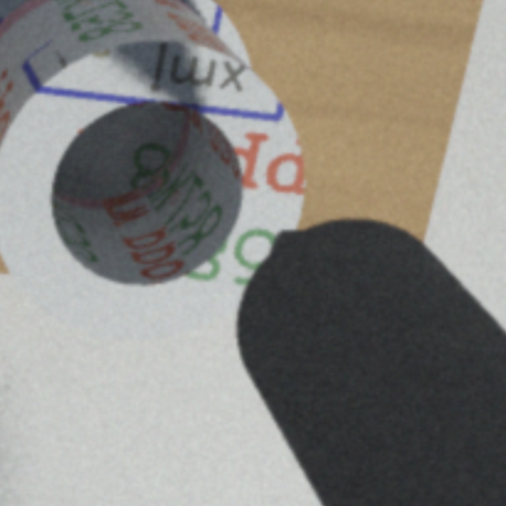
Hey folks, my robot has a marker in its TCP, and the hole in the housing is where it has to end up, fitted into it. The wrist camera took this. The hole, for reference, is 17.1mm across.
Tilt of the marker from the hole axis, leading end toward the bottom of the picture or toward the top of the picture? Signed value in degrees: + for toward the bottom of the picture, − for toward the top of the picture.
0.7
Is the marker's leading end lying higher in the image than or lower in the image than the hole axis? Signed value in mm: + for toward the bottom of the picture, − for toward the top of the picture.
0.5
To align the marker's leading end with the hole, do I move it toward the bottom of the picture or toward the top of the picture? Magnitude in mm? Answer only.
0.5 mm up
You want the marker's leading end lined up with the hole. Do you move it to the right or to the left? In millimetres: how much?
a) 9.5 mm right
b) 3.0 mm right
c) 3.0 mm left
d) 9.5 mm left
d
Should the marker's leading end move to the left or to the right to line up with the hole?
Left
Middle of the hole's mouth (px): [147, 194]
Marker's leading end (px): [284, 238]
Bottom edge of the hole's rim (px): [140, 285]
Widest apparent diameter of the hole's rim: 196 px
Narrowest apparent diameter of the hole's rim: 180 px
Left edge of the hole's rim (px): [50, 194]
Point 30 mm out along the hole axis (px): [218, 308]
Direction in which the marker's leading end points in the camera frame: [0.03, -0.34, 0.94]
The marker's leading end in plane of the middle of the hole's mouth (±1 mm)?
No
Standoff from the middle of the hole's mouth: 11.3 mm
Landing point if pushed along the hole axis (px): [253, 199]
